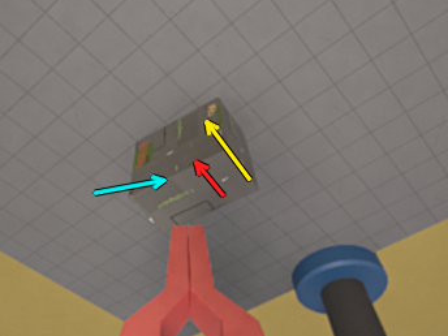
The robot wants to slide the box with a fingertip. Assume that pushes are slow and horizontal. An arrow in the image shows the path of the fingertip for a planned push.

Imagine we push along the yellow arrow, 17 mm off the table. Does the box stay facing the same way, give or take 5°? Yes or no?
No

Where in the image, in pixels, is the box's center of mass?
(191, 163)

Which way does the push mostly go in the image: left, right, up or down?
up

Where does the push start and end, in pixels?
From (249, 179) to (207, 122)
